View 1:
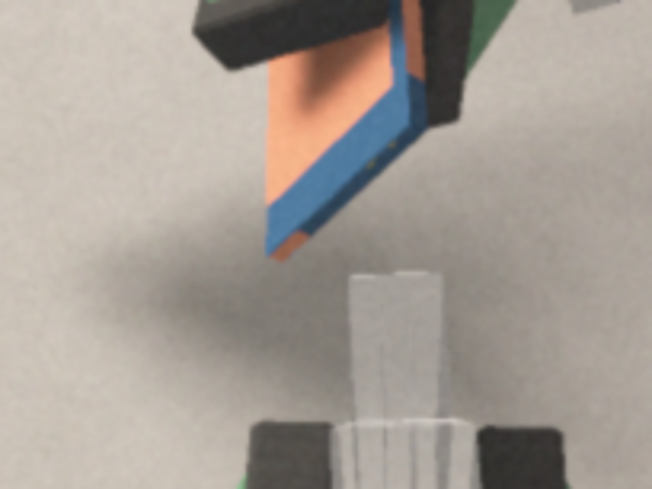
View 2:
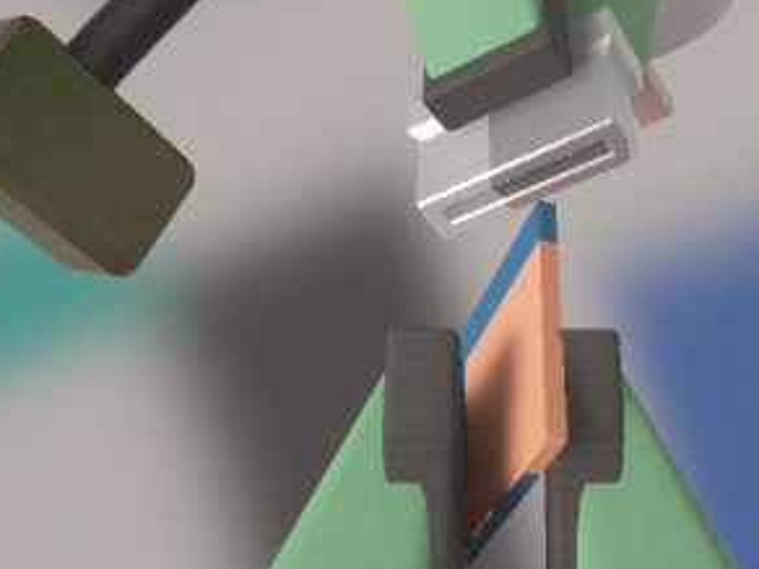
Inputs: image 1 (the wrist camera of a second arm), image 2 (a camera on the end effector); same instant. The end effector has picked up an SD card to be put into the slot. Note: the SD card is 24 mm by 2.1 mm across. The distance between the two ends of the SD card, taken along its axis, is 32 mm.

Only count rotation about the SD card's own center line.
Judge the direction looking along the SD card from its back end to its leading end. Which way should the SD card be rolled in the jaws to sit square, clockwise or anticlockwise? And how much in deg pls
23° anticlockwise

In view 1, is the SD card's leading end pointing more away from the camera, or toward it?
Toward
